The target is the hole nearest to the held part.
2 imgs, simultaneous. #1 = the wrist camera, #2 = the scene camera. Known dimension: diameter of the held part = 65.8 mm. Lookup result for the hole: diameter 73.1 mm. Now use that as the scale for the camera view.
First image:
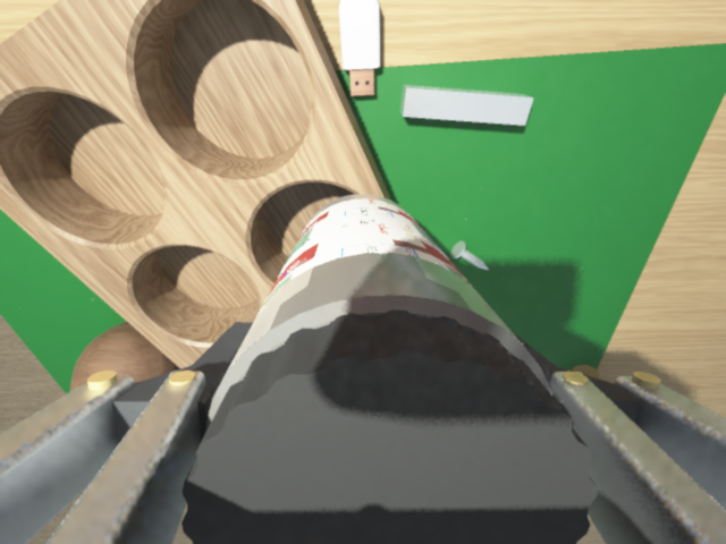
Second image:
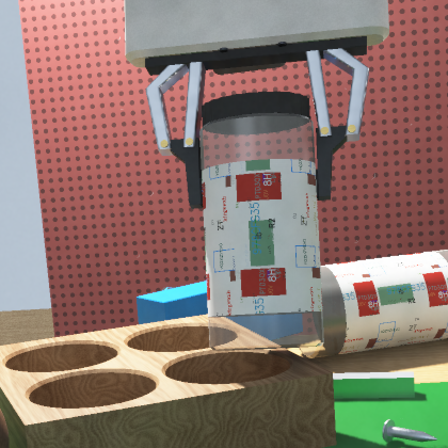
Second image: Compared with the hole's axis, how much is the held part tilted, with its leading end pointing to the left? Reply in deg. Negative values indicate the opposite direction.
1

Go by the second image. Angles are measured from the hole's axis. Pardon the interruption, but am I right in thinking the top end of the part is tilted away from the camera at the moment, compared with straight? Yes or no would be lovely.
Yes

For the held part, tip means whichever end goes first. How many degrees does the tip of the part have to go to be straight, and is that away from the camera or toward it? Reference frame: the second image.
14°, away from the camera

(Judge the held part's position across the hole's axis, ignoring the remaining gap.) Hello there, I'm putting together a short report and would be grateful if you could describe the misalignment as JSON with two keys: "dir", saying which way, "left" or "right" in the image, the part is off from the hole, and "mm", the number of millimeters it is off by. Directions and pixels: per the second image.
{"dir": "right", "mm": 24}

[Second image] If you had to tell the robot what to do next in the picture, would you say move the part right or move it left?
I'd say move it left.

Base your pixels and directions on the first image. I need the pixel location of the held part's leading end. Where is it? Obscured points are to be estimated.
(362, 257)

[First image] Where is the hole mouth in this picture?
(318, 248)

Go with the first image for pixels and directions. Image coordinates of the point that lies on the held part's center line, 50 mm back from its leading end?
(365, 294)

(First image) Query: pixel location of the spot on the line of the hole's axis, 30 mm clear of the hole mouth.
(313, 280)

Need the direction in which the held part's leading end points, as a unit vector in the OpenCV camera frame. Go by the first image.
[-0.03, -0.35, 0.93]

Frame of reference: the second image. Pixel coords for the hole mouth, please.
(226, 365)

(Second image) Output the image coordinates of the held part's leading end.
(266, 348)

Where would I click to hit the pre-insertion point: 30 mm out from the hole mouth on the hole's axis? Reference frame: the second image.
(223, 315)

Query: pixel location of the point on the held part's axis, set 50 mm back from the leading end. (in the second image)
(262, 262)

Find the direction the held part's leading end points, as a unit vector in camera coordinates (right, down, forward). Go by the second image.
[0.04, 1.00, -0.03]

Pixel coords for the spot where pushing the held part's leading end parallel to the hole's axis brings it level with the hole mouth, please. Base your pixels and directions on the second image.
(267, 363)

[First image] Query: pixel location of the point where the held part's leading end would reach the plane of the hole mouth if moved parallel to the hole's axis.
(361, 248)

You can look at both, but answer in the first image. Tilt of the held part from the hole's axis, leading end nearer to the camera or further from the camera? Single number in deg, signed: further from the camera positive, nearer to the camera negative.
14

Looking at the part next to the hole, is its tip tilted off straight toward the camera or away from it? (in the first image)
Its tip is tilted off away from the camera.
